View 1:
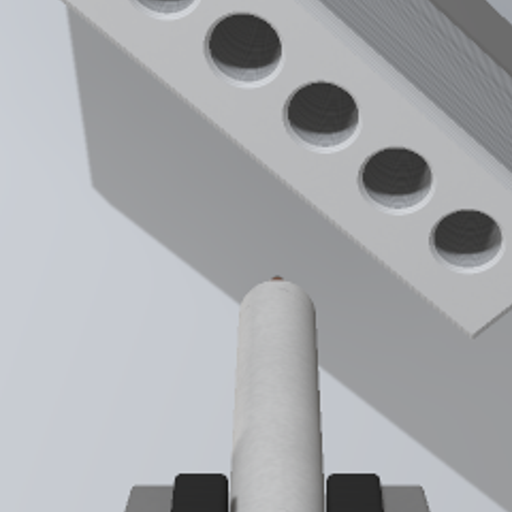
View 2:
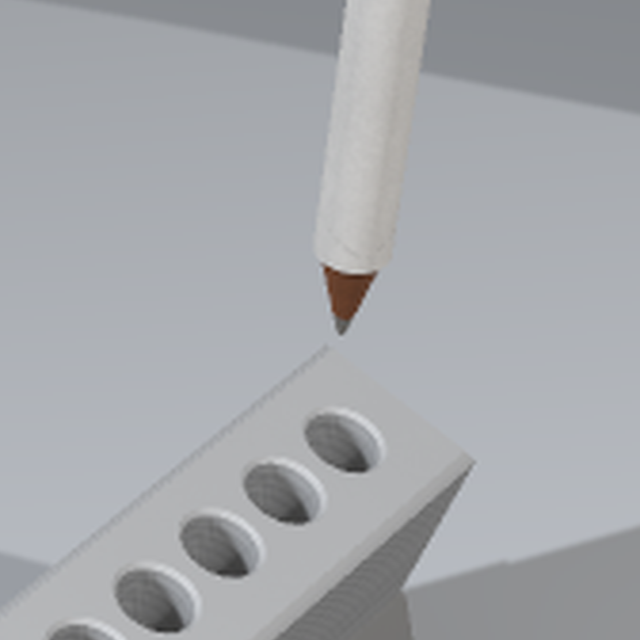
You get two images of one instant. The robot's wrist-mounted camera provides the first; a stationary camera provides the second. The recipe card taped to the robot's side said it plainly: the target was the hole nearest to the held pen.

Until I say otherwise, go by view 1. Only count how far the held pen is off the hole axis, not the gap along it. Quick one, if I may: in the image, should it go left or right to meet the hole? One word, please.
right

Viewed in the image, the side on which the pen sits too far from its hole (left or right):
Left

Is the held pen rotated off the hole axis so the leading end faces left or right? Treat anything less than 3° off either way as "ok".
Left

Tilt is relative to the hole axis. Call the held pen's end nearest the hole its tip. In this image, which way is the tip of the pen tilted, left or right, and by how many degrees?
Left, 4.5 degrees

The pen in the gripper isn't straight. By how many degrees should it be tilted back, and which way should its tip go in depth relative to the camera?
15.2°, tip toward the camera

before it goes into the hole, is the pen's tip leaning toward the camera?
no
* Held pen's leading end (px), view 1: (277, 278)
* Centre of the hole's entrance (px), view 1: (322, 117)
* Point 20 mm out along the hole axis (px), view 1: (307, 190)
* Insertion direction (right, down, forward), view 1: [0.12, -0.71, 0.69]
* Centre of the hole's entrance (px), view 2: (222, 542)
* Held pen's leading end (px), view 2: (340, 332)
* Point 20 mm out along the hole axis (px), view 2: (277, 439)
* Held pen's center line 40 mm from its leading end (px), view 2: (379, 63)
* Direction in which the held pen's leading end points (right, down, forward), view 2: [-0.09, 0.74, 0.66]
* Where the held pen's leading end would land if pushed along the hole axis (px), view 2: (223, 552)
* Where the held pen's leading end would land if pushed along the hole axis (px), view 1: (311, 116)
